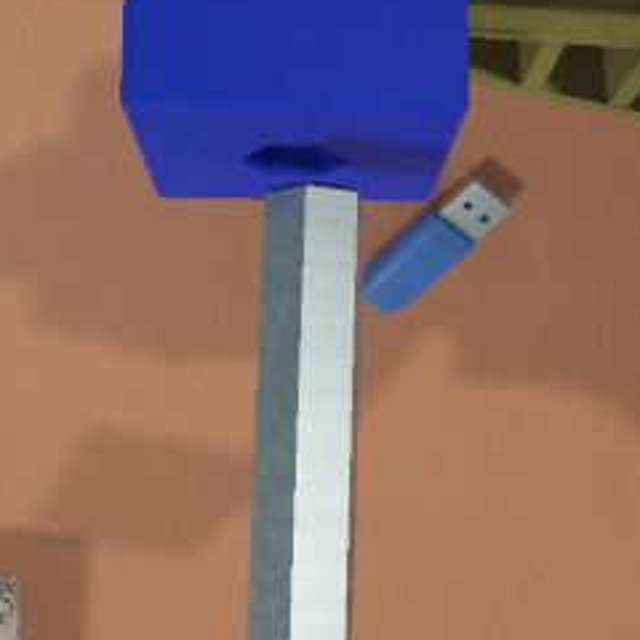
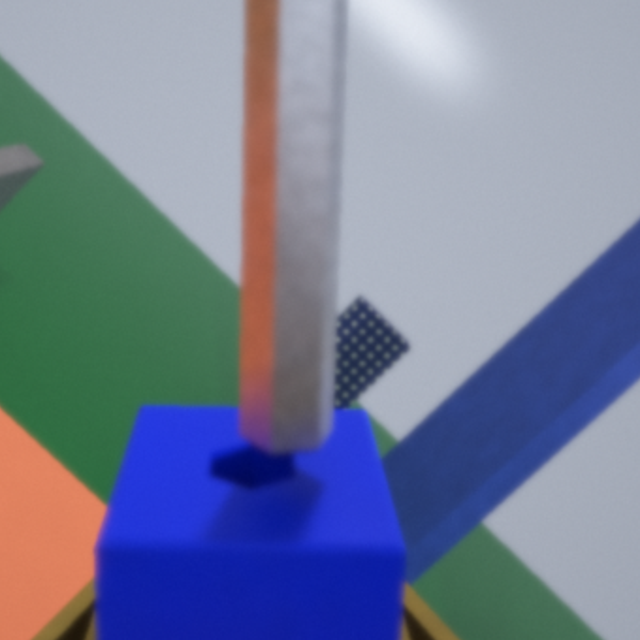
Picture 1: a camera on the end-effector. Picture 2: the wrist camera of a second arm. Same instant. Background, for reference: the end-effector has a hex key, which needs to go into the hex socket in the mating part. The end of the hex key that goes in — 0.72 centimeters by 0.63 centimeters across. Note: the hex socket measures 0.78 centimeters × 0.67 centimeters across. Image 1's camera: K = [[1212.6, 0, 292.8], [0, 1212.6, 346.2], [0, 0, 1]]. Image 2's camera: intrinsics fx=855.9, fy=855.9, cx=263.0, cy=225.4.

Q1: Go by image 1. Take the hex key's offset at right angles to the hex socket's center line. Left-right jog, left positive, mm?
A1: 1.5 mm
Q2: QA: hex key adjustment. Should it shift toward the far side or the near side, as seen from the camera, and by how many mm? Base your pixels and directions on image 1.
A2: Far side, 2.5 mm
